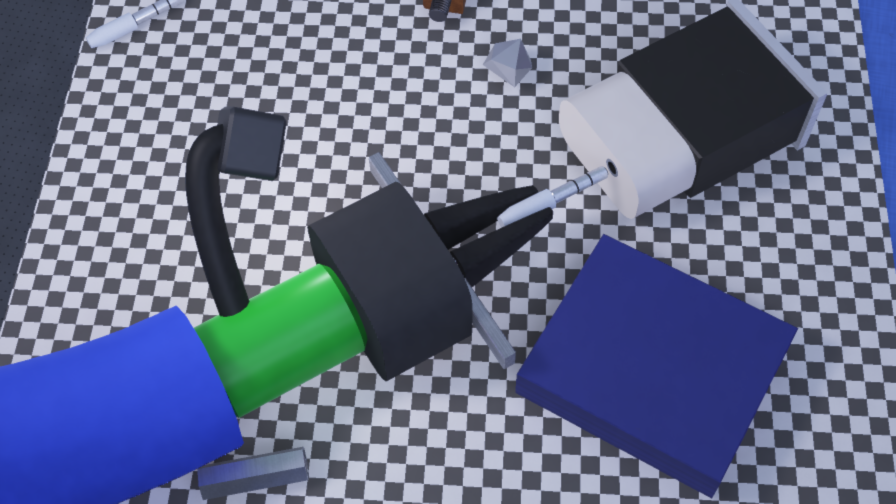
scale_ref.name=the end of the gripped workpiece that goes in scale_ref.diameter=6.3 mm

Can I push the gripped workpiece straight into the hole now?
Yes. It's lined up and straight, so slide it straight in.
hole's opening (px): [612, 167]
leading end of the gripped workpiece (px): [605, 171]
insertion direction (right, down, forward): [0.86, -0.45, 0.23]
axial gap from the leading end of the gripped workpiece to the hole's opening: 0.0036 m
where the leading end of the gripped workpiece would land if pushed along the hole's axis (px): [612, 167]
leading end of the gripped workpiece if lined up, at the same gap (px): [605, 171]
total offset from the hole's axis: 0.0000 m
